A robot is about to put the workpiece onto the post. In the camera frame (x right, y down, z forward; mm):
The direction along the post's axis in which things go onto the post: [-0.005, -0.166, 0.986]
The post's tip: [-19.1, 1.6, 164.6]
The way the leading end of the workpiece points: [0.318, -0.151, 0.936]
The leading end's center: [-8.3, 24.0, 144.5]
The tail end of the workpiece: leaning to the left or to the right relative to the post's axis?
left
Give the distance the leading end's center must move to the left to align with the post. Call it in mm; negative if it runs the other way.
10.7
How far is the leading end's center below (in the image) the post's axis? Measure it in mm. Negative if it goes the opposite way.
18.8
